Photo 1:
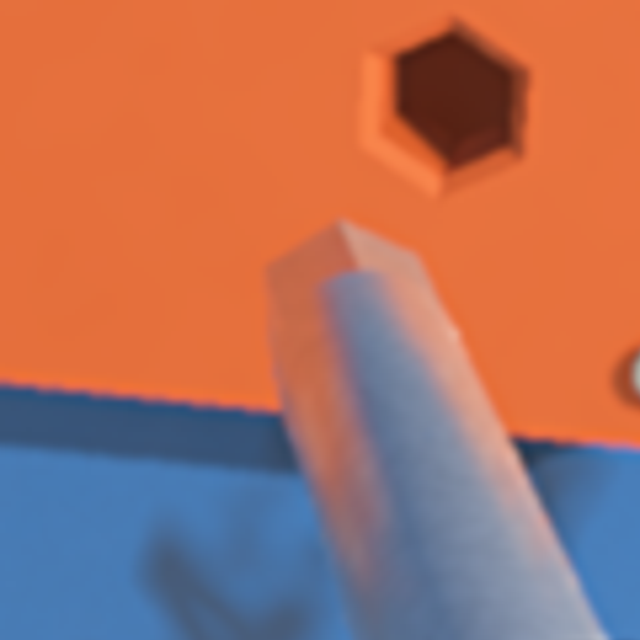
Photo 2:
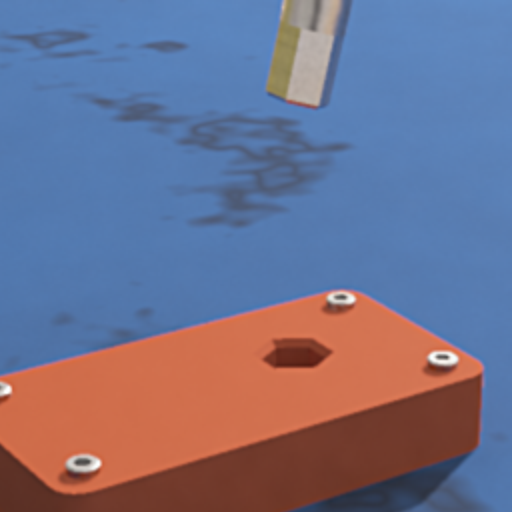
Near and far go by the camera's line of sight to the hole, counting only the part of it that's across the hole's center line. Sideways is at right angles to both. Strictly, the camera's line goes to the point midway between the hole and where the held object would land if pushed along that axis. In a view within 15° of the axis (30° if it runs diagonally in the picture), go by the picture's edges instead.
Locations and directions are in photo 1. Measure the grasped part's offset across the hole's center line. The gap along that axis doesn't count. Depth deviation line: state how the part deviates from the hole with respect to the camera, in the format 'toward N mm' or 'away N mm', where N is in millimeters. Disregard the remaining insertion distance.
away 2 mm
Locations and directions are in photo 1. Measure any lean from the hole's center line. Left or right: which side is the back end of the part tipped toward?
Right
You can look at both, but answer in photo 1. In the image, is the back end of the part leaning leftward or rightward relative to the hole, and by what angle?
Rightward, 14°
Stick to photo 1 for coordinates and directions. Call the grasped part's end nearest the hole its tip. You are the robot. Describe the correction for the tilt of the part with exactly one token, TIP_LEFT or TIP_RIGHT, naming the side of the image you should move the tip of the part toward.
TIP_RIGHT
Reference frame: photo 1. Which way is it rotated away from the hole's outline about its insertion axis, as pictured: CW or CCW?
CCW
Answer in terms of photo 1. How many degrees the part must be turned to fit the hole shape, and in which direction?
6° clockwise
